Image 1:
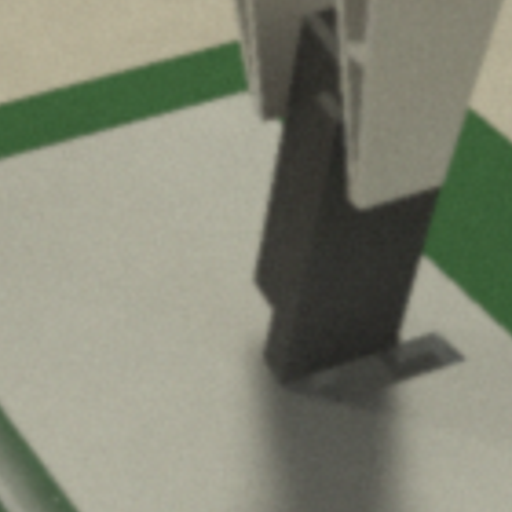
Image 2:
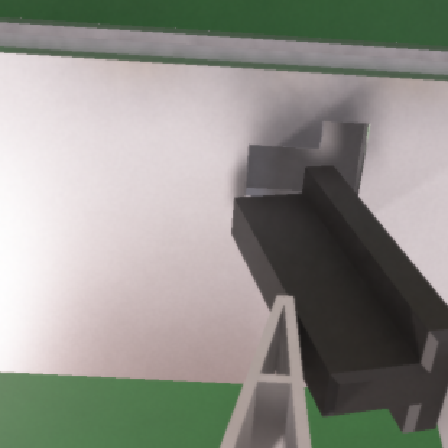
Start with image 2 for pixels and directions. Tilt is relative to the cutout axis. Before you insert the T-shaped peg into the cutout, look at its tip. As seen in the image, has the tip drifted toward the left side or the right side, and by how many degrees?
The left side, 13.8 degrees
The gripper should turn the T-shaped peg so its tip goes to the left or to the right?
So the tip goes to the right.
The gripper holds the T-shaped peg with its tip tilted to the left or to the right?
The tip is tilted to the left.
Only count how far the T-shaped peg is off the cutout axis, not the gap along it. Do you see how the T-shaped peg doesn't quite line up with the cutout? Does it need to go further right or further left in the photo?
It needs to go further right.
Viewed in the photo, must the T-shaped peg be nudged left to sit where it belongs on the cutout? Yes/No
No
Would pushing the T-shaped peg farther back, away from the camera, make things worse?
Yes
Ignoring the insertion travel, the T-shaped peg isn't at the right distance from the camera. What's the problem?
It's too far from the camera.
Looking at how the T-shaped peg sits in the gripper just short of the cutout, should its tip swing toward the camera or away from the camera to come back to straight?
Its tip should swing 4.7° away from the camera.
